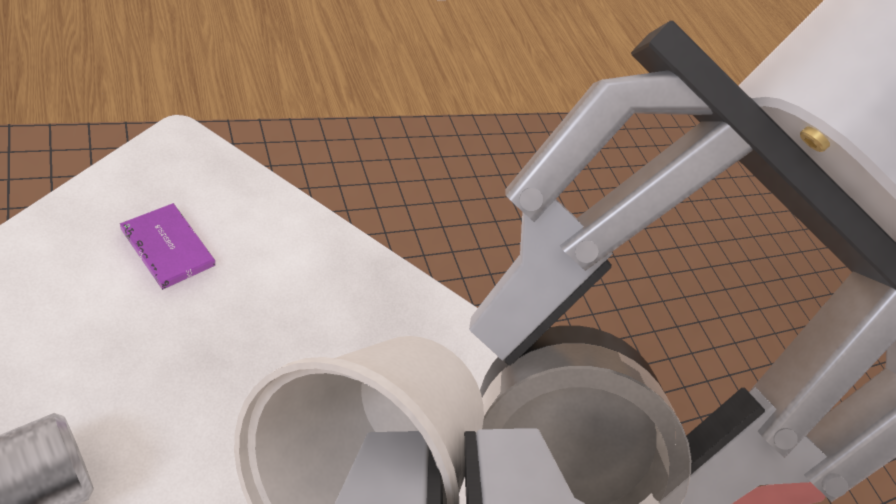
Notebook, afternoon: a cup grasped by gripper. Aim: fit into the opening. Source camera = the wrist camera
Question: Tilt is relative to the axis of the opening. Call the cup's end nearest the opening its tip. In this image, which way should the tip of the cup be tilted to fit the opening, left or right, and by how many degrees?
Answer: Left, 17 degrees
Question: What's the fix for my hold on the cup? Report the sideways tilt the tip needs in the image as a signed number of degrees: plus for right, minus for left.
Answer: -17°
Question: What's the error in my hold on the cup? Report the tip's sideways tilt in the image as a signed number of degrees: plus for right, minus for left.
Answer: 17°
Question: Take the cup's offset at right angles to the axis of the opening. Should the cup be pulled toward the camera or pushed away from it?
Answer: pushed
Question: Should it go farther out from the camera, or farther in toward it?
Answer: Farther out from the camera, 15.3 mm.
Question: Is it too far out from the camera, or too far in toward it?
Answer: Too far in toward the camera, 15.3 mm.
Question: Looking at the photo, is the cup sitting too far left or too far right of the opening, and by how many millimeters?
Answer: Too far left, 31.2 mm
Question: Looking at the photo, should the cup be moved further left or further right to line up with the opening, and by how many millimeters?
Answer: Further right, 31.2 mm
